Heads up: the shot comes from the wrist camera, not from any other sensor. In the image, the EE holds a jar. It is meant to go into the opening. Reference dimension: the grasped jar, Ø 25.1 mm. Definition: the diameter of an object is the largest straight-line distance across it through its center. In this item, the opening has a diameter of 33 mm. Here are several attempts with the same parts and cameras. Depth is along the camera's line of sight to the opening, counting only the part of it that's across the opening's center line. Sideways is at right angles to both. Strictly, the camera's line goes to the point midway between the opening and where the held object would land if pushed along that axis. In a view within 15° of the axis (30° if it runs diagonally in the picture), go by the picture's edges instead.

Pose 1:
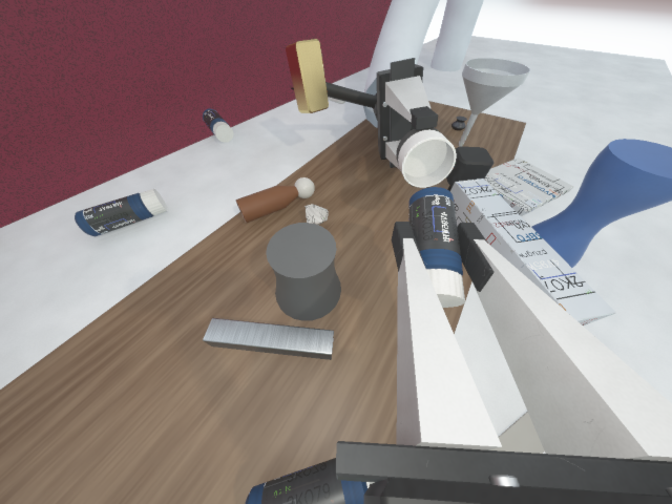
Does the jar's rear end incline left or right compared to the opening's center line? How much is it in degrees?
Left, 17.2°
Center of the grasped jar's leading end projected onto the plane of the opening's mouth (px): (418, 176)

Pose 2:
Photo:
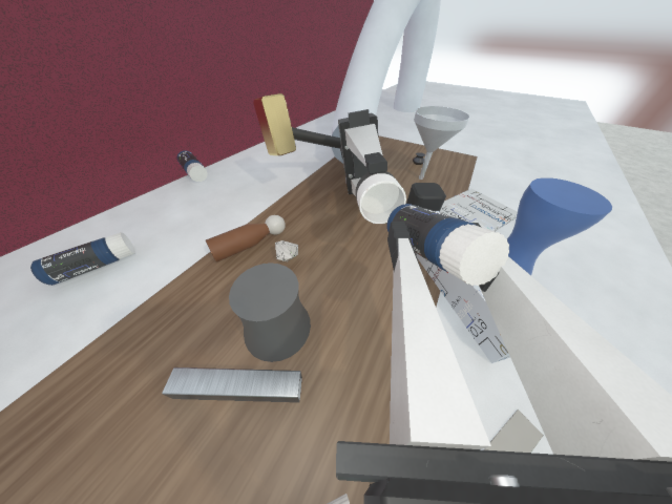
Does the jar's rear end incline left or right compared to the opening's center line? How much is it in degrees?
Right, 18.3°
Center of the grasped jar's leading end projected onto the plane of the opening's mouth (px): (392, 204)

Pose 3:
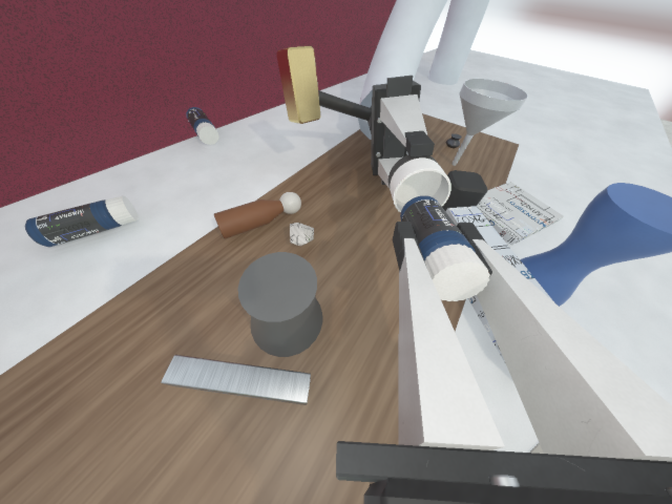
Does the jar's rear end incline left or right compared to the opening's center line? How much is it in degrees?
Right, 3.4°
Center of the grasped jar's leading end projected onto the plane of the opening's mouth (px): (417, 207)

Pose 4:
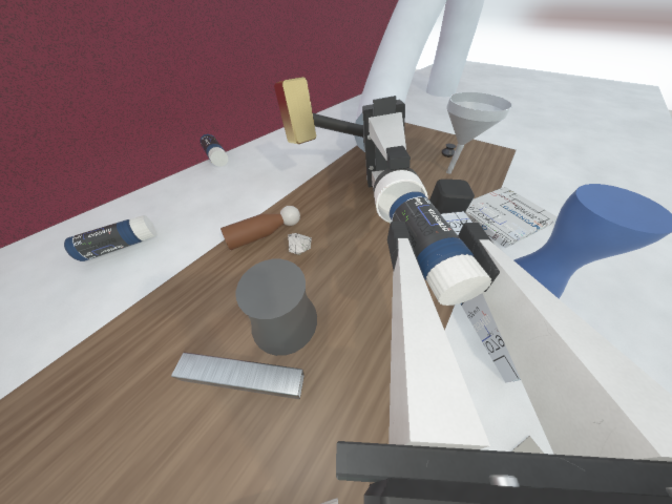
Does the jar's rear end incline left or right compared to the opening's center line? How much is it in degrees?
Right, 9.6°
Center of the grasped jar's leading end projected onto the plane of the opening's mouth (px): (403, 196)
